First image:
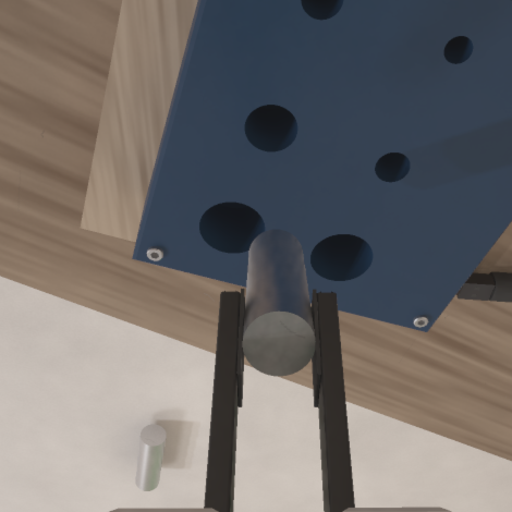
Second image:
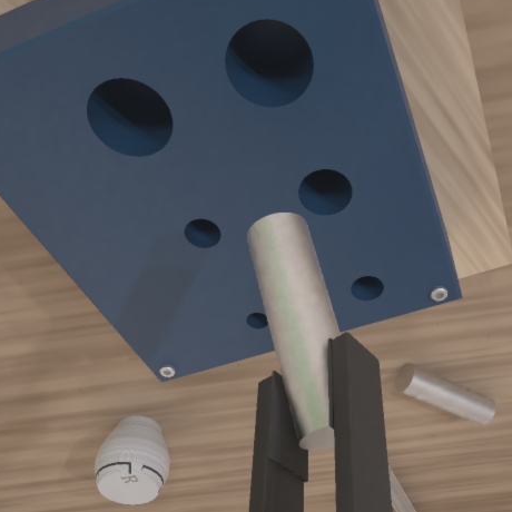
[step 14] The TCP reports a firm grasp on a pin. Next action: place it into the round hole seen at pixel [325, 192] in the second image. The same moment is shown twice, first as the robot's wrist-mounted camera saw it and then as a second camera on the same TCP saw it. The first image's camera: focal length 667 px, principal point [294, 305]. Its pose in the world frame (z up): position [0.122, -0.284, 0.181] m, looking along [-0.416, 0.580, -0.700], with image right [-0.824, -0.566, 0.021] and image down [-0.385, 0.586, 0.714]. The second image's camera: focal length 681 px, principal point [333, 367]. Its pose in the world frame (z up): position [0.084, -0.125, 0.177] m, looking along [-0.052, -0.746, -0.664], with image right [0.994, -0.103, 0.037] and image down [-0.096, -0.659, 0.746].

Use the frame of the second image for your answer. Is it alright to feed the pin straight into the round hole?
Not yet. Swing the pin's back end 13° left and 17° toward the camera, pivoting on its tip. Shift the pin 10 mm right and 10 mm away from the camera. Then slide it straight in.
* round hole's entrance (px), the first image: [271, 128]
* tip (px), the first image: [275, 255]
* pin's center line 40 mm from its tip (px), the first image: [278, 338]
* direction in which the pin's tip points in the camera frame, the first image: [-0.04, -0.41, 0.91]
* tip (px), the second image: [277, 232]
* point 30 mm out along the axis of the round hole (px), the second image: [329, 279]
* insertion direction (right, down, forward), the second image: [-0.04, -0.75, 0.66]
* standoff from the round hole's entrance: 28 mm
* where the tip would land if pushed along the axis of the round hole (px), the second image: [279, 153]
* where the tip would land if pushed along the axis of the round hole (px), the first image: [275, 180]
